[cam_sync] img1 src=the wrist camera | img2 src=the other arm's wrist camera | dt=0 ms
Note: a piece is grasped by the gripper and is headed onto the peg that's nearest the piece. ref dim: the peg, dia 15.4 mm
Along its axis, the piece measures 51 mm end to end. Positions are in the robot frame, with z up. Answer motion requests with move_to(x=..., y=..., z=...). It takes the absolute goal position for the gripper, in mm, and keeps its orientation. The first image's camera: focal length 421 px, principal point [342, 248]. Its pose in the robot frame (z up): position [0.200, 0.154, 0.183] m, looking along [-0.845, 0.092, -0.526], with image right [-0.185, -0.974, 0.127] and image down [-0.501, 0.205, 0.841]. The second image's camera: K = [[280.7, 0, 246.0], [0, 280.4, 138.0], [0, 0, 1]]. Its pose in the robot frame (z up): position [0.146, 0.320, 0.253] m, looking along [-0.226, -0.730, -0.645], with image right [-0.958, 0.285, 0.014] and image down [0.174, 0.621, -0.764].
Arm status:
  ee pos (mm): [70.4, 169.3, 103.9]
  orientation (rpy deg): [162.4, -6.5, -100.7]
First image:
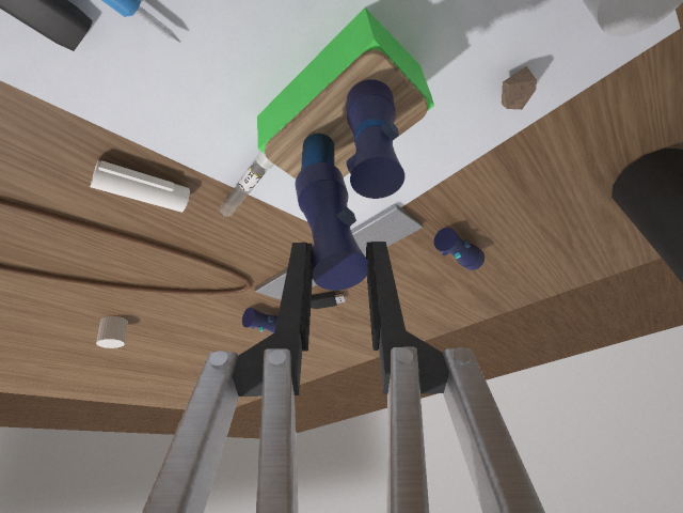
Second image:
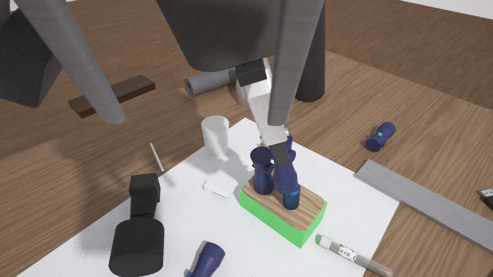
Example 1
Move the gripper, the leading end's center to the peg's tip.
move_to(x=65.6, y=171.1, z=102.3)

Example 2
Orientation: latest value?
[162.4, -6.5, -100.7]
